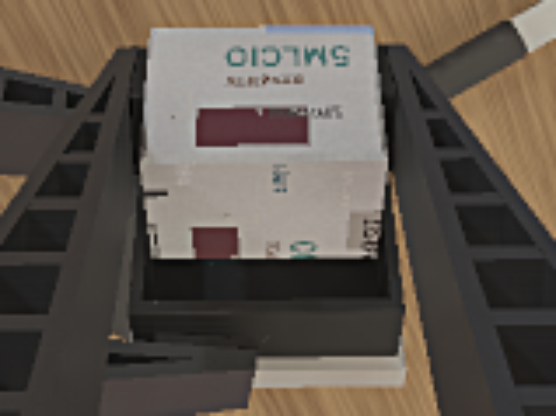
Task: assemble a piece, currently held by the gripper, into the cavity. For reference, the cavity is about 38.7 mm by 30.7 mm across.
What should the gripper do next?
It's lined up and straight, so guide it straight in.
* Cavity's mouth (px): [264, 217]
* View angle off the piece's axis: 36°
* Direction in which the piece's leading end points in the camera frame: [0.01, 0.68, 0.73]
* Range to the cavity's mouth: 17.9 cm
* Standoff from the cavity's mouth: 6.8 mm
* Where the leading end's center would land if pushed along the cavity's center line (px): [263, 216]
